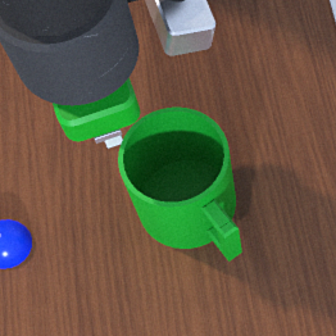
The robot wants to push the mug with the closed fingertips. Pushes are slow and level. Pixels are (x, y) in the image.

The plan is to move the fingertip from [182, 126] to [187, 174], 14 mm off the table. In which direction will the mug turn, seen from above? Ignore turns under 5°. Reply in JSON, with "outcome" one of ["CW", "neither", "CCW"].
{"outcome": "neither"}
